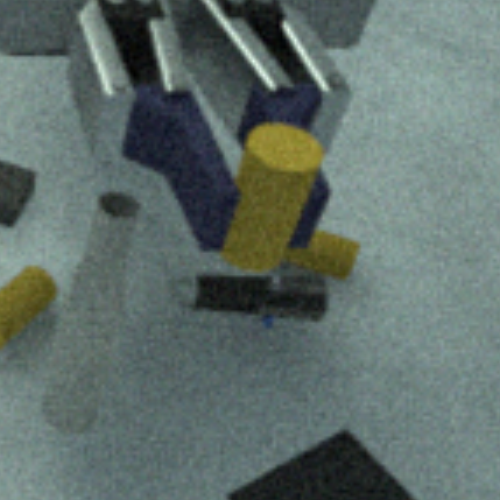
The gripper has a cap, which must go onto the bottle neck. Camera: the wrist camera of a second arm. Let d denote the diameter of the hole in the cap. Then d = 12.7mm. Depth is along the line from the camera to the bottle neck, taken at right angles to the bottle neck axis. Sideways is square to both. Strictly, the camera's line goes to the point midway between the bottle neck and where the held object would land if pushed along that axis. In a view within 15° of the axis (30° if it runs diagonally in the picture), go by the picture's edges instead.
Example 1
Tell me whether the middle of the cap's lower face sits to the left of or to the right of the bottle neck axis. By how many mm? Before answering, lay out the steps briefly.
Bottom at (247, 248), bottle neck at (117, 204)
Gap along the axis ≈ 10.8 mm
Pushed straight on, it lands at (235, 277)
Its miss has a component of 134.3 px to the right
Scale that way ≈ 3.97 px/mm
Offset = 134.3 / 3.97 = 33.8 mm
Answer: right, 33.8 mm

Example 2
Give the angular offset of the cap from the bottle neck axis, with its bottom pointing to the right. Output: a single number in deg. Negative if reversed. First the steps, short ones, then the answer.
Bottom at (247, 248)
30 mm back along its center line: (283, 151)
If it were straight, that would be at (285, 153)
The difference has a component of 1.5 px to the left
At about 4.8 px/mm, that's 1.5 / 4.8 = 0.3 mm
Its rear end leans asin(0.3 / 30) = 1° that way, so its bottom points to the right
Answer: 1

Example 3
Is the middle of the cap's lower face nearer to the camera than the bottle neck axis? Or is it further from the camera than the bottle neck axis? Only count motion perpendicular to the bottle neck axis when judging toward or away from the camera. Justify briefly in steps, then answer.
Bottom at (247, 248), bottle neck at (117, 204)
Gap along the axis ≈ 10.8 mm
Pushed straight on, it lands at (235, 277)
Its miss has a component of 36.4 px nearer to the camera
Scale that way ≈ 2.67 px/mm
Offset = 36.4 / 2.67 = 13.6 mm
Answer: nearer
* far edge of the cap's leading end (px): (252, 226)
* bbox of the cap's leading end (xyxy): [214, 224, 281, 272]
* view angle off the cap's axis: 48 deg
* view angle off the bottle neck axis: 48 deg
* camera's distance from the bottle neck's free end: 24.6 cm
